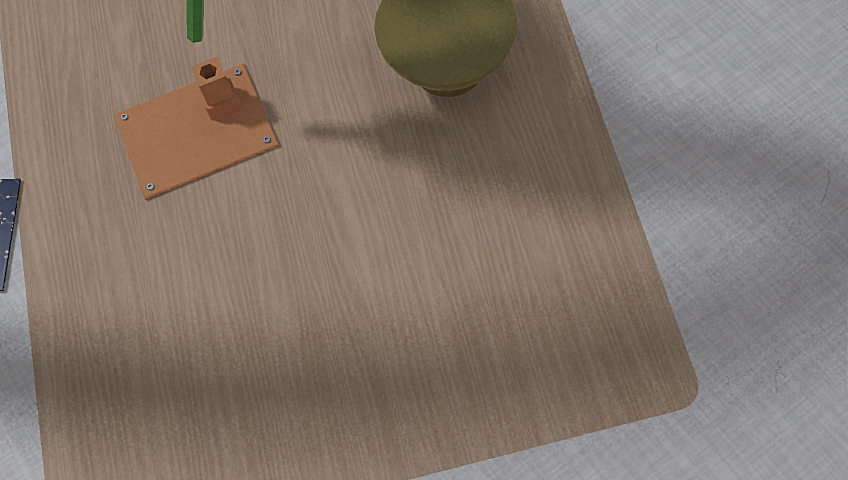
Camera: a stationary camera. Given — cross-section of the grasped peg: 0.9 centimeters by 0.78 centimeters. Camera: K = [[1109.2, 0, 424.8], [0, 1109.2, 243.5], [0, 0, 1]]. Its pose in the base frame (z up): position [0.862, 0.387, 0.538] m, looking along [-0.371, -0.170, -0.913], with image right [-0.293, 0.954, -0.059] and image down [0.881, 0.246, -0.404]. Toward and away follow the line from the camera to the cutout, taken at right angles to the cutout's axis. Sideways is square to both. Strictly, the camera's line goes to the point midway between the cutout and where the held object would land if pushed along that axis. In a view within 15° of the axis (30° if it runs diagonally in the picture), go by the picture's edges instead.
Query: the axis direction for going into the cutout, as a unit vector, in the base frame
[0.00, 0.00, -1.00]
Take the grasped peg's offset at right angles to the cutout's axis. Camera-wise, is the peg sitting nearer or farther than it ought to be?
nearer
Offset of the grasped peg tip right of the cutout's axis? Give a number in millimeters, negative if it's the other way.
1.0
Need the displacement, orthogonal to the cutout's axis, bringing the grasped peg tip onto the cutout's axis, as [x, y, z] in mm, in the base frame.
[-1.3, -2.5, 0.0]
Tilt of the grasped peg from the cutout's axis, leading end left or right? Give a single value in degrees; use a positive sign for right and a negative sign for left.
-15
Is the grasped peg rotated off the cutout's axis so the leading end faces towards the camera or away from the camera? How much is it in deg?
towards, 1°
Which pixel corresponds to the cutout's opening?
[208, 71]
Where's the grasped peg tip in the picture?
[195, 37]
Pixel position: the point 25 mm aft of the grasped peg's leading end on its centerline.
[195, 4]
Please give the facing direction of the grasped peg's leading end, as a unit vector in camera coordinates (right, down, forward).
[-0.17, 0.51, 0.84]
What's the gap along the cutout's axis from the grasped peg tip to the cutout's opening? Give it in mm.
36.3 mm
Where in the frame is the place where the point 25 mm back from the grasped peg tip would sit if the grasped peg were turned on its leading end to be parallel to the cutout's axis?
[183, 8]
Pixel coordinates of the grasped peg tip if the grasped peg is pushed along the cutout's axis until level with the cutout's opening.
[211, 74]
